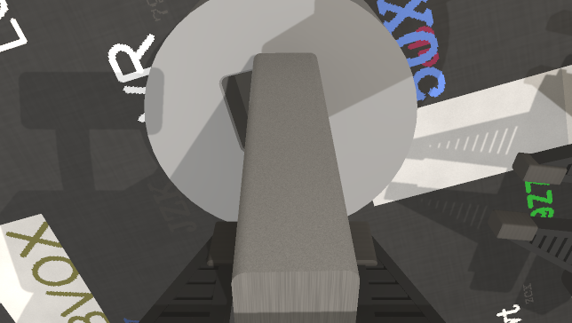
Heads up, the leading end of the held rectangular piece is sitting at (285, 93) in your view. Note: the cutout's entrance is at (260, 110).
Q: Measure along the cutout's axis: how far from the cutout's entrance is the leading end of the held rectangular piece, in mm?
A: 5 mm
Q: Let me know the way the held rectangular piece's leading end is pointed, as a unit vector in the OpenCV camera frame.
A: [-0.03, -0.49, 0.87]
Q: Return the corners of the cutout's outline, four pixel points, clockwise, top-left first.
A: (219, 79), (278, 64), (299, 140), (243, 152)
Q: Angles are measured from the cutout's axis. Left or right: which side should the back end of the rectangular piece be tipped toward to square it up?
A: Left
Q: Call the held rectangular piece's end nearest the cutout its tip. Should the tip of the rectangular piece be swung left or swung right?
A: It should be swung right.
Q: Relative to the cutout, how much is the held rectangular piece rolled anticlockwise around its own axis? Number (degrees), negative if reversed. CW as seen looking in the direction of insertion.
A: -14
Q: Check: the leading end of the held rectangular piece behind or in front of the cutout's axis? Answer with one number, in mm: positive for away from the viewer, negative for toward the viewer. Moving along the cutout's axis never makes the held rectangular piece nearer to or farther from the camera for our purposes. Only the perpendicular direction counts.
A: -11
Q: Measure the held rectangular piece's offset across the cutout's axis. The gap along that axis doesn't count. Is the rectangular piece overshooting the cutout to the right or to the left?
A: right
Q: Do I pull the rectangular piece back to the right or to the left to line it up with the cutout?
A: left
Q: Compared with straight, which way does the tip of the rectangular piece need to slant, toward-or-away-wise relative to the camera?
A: Away from the camera
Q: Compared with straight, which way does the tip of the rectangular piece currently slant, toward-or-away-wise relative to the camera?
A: Toward the camera
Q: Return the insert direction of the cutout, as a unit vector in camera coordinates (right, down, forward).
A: [-0.01, -0.40, 0.92]
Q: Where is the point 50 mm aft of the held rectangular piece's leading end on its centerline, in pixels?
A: (288, 158)
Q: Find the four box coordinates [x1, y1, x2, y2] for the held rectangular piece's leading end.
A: [253, 52, 317, 130]
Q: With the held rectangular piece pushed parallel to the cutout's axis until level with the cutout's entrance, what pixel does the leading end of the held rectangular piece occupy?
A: (285, 89)
